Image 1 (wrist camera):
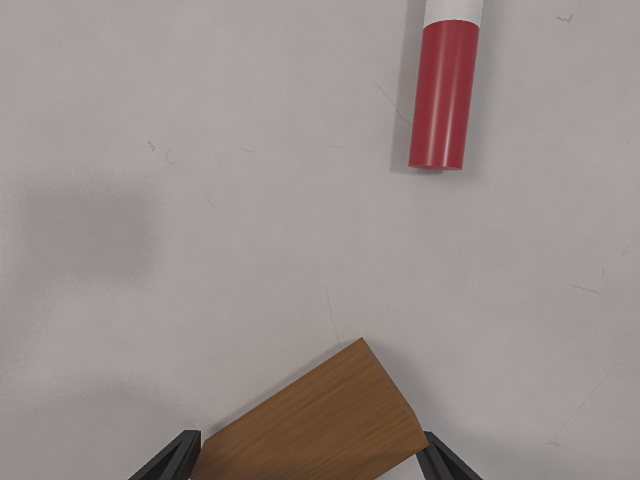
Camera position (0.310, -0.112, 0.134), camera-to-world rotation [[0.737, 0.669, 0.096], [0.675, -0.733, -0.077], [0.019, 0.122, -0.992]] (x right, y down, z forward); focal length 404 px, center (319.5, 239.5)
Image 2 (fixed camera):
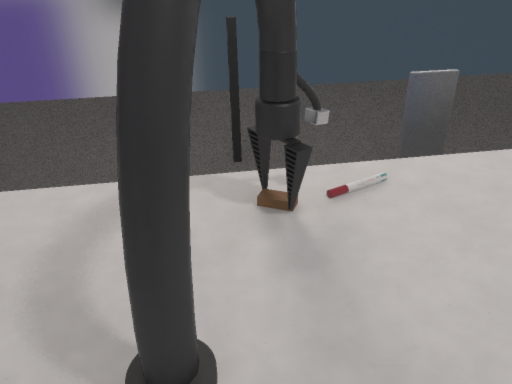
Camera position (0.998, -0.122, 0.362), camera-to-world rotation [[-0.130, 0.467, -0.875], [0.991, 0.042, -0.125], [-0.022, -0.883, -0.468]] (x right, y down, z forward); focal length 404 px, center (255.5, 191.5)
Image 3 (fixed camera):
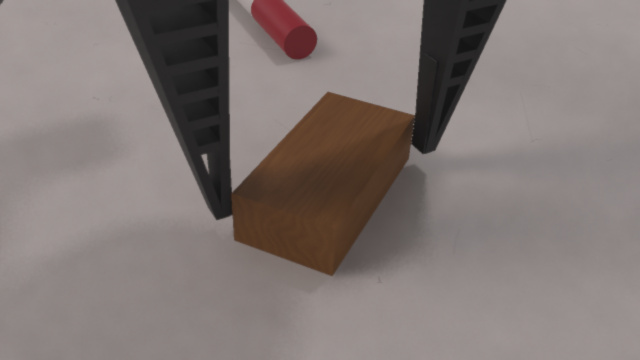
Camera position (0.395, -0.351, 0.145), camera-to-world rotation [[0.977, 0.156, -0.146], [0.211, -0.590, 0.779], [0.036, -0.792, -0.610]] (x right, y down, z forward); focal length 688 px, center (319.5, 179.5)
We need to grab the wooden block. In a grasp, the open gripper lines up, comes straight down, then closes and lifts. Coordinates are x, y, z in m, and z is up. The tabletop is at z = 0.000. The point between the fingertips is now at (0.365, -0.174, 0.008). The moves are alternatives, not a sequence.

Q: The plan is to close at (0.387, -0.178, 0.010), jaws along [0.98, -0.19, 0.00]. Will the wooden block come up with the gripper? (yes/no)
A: no

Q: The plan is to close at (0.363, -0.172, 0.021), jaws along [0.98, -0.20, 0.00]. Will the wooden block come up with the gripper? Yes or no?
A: No

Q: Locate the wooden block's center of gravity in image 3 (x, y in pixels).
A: (329, 174)

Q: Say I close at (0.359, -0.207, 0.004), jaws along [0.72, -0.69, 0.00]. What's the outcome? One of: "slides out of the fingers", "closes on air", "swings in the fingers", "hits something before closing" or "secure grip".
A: slides out of the fingers

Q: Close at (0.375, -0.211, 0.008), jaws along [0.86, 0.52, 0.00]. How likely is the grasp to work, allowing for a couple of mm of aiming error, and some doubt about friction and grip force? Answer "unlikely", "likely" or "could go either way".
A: unlikely

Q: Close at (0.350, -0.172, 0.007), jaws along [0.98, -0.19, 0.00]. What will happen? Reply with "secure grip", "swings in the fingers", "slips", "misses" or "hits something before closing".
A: secure grip

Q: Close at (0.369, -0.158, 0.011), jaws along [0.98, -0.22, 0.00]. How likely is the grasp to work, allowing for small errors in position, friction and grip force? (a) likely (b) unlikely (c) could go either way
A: a

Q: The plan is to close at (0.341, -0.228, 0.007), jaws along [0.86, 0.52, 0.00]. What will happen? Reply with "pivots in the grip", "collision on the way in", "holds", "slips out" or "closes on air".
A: collision on the way in

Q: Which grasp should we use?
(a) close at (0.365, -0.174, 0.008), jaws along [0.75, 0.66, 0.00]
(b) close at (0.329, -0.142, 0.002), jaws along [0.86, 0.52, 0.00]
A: (a)
